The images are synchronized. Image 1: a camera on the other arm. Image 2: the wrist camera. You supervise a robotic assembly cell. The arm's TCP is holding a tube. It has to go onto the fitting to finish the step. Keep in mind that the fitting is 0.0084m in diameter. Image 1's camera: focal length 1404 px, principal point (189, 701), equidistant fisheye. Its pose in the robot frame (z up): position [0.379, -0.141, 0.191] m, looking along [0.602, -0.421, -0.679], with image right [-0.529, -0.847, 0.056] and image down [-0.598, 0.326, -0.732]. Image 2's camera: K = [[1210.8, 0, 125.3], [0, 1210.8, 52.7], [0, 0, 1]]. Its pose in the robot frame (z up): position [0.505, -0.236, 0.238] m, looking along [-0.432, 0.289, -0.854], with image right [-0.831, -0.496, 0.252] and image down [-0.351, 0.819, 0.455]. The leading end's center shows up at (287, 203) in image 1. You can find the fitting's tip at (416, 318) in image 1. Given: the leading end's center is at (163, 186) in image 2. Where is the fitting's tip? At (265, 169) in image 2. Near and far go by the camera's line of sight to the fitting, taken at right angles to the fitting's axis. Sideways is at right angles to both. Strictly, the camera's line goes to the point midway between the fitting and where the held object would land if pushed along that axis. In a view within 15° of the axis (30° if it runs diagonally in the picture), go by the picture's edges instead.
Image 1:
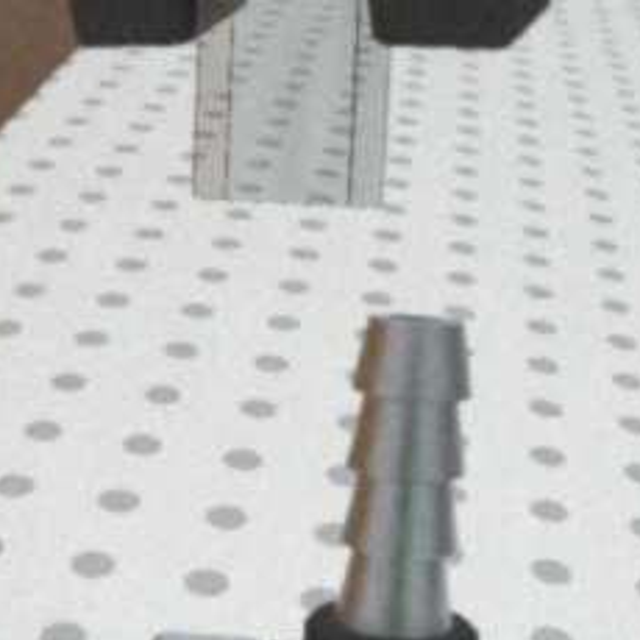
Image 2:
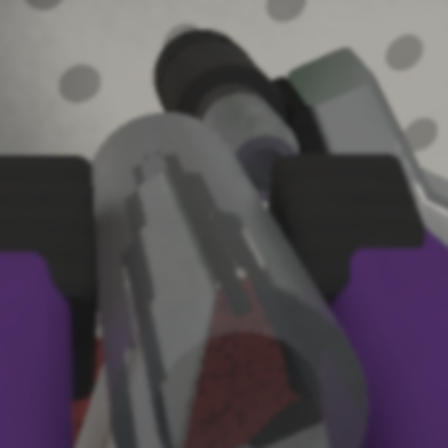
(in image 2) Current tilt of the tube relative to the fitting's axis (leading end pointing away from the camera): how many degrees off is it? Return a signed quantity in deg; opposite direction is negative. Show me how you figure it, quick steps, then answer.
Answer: Leading end at (163, 186)
30 mm back along its center line: (206, 313)
If it were straight, that would be at (206, 313)
The difference has a component of 0.0 px farther from the camera
At about 15.12 px/mm, that's 0.0 / 15.12 = 0.0 mm
Its back end leans asin(0.0 / 30) = 0° that way
Answer: 0
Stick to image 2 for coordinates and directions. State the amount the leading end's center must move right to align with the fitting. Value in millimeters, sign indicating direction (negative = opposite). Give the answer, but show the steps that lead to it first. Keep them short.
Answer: Leading end at (163, 186), fitting at (265, 169)
Gap along the axis ≈ 7.2 mm
Pushed straight on, it lands at (156, 166)
Its miss has a component of 95.6 px left
Scale that way ≈ 10.72 px/mm
Offset = 95.6 / 10.72 = 8.9 mm
Answer: 8.9
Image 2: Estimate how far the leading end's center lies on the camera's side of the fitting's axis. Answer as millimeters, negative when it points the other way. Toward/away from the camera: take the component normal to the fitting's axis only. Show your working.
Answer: Image 2: leading end at (163, 186), fitting at (265, 169)
Image 1: leading end at (287, 203), fitting at (416, 318)
Let g be the gap along the axis, d the offset away from image 2's camera, and s the offset to the right in image 2
s ≈ -8.9 mm
In image 2 it looks -3.7 mm out along the axis: 0.3 g + 0.95 d + 0.12 s = -3.7
In image 1 it looks 7.5 mm out along the axis: 1.0 g - 0.08 d + 0.01 s = 7.5
Solving: g = 7.2 mm, d = -5.0 mm
Answer: 5.0
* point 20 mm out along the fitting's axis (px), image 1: (434, 24)
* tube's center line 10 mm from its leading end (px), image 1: (293, 62)
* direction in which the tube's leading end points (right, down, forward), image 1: [-0.04, 0.93, 0.36]
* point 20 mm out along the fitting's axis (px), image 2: (310, 234)
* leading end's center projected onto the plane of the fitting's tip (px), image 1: (282, 303)
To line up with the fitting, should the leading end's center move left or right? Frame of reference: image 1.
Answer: right
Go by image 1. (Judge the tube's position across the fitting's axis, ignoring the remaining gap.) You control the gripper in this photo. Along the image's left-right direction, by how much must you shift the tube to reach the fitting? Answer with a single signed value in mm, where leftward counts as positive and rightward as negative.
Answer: -9.3 mm
